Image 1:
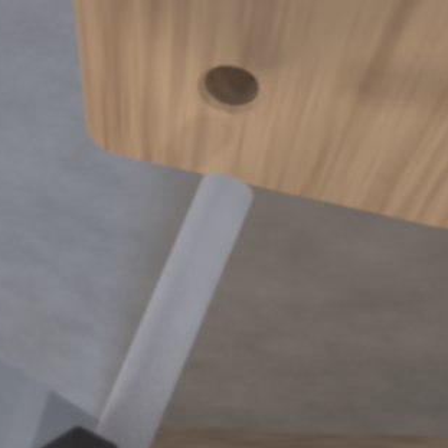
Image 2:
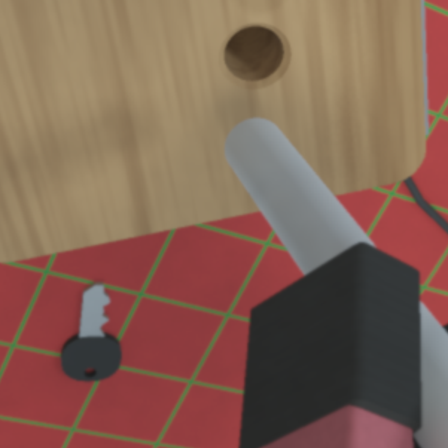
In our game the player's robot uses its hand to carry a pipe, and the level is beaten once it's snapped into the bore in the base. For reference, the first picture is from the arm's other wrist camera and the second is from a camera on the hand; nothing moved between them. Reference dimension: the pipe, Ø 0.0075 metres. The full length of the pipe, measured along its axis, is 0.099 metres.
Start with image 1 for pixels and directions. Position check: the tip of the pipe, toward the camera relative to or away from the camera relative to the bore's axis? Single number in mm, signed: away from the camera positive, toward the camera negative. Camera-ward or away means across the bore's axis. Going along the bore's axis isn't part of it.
-2.9
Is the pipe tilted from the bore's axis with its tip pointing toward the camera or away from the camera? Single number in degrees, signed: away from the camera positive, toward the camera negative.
-8
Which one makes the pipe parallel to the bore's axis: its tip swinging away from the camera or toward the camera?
away
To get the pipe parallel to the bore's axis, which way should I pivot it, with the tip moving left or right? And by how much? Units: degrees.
left, 6°
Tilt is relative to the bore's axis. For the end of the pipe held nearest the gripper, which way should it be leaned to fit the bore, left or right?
right
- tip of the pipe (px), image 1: [227, 188]
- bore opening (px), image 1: [230, 90]
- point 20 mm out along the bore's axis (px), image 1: [195, 205]
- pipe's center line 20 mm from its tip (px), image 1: [173, 317]
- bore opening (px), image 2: [255, 56]
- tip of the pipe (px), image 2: [254, 146]
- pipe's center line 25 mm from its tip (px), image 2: [320, 235]
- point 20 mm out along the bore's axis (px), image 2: [286, 131]
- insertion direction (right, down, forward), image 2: [-0.27, -0.59, 0.76]
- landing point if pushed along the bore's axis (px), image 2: [229, 79]
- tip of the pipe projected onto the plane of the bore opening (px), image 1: [258, 83]
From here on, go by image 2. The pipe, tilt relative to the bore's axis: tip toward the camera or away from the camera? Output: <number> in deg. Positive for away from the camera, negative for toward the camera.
6
